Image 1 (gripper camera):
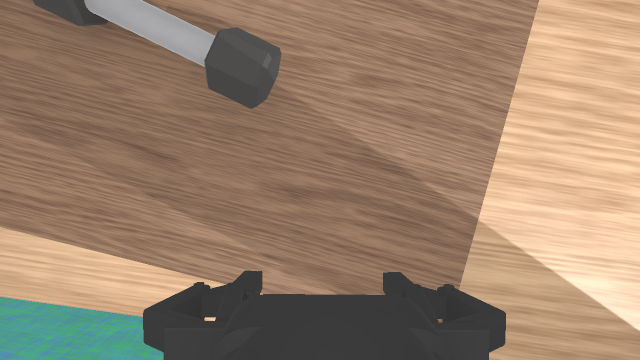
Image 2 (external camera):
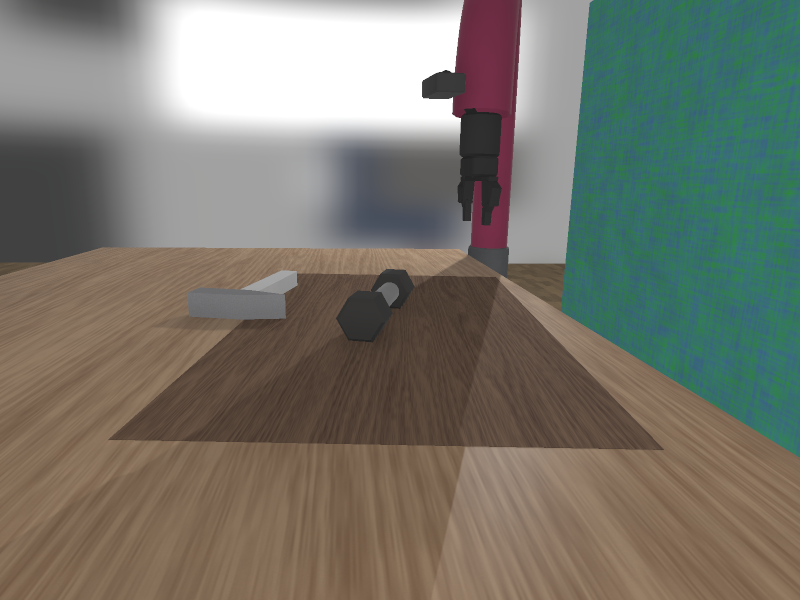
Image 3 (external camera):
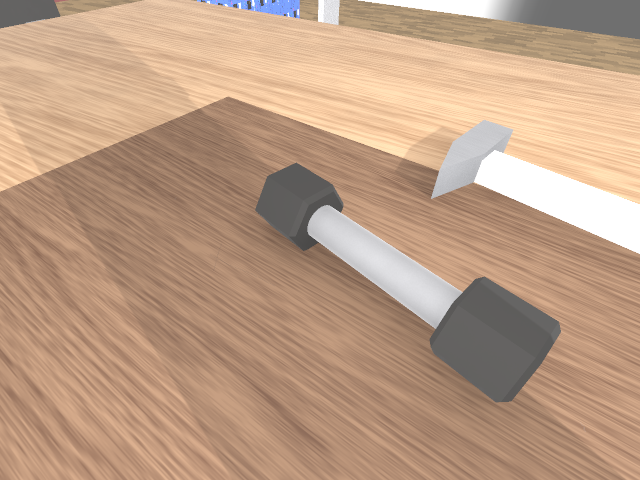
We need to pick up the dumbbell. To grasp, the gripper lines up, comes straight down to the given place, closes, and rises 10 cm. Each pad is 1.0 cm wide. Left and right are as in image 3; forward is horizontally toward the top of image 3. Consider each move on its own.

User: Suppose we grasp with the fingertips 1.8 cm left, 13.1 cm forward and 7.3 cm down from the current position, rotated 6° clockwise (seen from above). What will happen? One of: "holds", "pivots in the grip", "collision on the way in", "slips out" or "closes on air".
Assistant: slips out

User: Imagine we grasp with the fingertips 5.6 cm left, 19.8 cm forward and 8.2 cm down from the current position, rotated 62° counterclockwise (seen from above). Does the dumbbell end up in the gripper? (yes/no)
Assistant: yes

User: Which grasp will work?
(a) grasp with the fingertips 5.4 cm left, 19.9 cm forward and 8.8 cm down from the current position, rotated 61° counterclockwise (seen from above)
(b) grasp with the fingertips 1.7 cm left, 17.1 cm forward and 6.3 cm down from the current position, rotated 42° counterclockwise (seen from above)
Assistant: (a)

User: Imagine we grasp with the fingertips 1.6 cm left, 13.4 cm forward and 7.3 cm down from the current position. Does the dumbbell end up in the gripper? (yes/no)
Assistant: no

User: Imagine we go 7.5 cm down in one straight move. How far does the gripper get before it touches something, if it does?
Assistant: All the way

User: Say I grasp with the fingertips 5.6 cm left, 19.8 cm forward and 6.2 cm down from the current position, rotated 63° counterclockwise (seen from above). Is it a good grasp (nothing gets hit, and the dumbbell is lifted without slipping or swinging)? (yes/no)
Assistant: no

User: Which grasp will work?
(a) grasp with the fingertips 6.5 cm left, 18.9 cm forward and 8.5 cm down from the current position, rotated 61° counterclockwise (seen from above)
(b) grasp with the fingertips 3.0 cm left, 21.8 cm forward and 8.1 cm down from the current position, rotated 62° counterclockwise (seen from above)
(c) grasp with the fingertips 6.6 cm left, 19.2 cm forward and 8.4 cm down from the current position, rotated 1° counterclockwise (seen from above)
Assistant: (a)

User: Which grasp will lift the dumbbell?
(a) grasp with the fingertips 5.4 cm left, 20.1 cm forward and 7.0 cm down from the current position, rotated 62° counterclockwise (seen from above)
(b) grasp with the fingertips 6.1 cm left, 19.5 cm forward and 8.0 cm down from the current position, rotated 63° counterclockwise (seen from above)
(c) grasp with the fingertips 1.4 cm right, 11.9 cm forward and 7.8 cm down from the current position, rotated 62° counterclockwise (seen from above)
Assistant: (b)
